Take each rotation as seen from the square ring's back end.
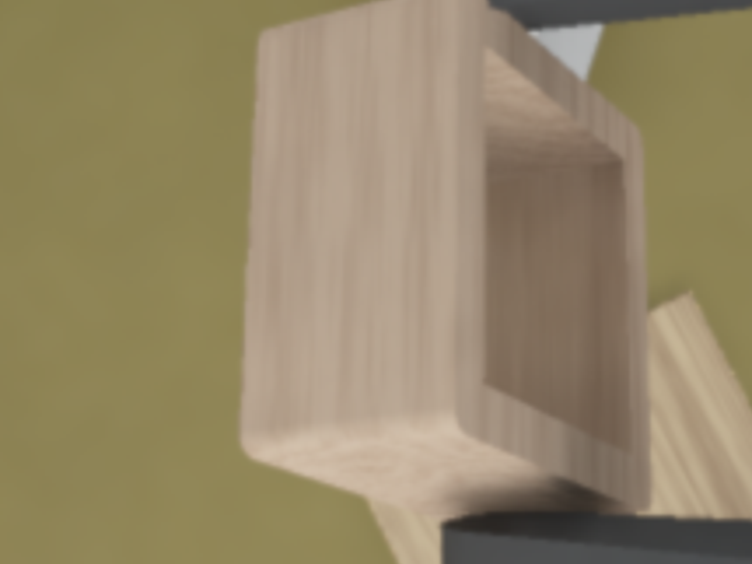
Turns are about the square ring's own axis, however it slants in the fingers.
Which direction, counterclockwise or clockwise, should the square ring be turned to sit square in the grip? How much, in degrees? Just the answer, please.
17° counterclockwise
